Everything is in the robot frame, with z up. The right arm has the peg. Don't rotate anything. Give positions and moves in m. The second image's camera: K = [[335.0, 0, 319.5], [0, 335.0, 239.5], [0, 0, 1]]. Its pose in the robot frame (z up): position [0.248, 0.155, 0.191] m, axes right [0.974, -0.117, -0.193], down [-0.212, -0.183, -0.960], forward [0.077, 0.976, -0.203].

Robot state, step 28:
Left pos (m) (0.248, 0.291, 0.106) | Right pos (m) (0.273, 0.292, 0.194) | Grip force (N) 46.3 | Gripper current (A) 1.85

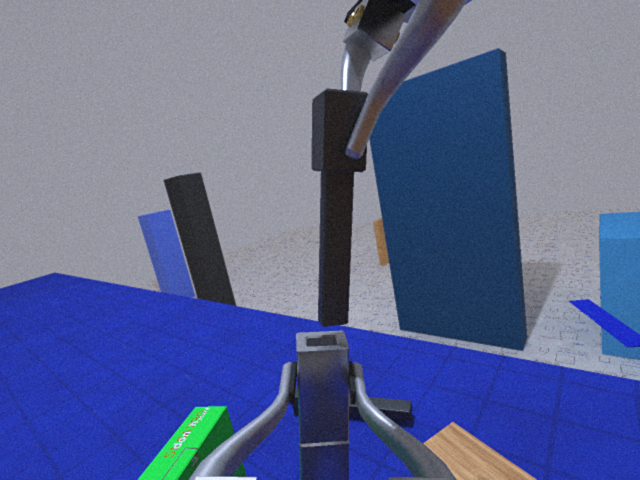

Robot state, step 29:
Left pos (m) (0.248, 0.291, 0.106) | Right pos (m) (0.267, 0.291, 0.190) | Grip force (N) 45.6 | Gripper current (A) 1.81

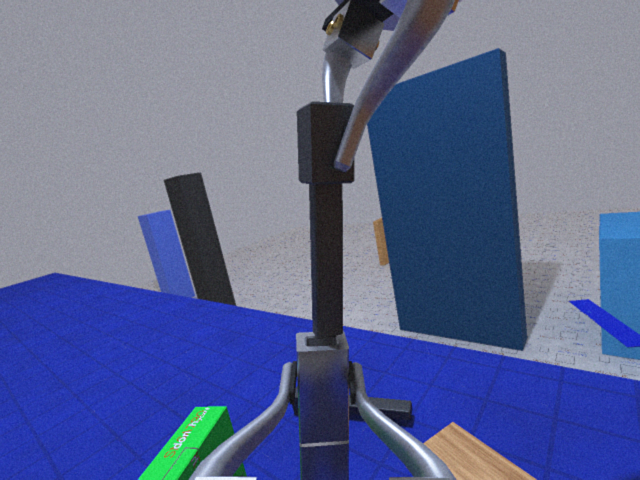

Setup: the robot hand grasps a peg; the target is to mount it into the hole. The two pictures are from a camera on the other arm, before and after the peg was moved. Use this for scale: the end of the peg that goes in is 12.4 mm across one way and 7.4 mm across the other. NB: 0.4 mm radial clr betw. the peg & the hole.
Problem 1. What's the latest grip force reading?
45.6 N
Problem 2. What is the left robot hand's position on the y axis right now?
0.291 m
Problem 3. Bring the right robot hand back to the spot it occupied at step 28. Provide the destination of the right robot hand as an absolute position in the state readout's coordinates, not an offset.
(0.273, 0.292, 0.194)
